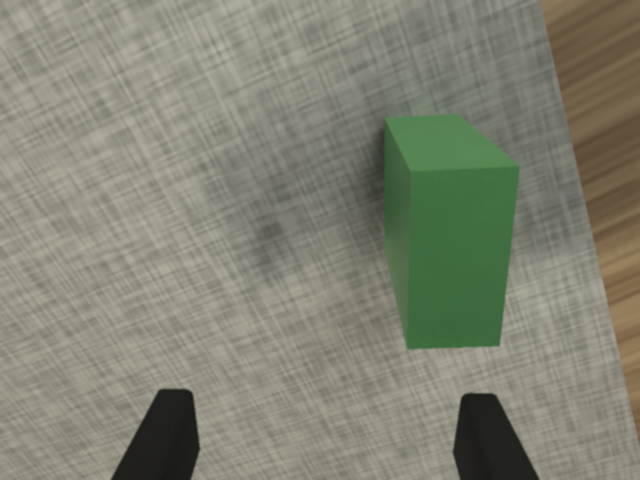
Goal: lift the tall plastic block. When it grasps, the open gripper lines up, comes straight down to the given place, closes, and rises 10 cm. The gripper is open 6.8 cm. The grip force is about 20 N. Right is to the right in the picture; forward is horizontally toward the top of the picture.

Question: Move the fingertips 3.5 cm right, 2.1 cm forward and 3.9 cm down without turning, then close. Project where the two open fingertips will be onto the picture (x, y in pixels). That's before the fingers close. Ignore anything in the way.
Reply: [330, 279] and [547, 282]

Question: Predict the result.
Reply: It's held firmly, and lifts cleanly.

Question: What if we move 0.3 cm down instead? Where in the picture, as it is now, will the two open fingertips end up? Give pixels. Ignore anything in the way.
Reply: [199, 413] and [453, 417]

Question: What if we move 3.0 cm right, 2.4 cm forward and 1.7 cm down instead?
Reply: [311, 311] and [562, 314]
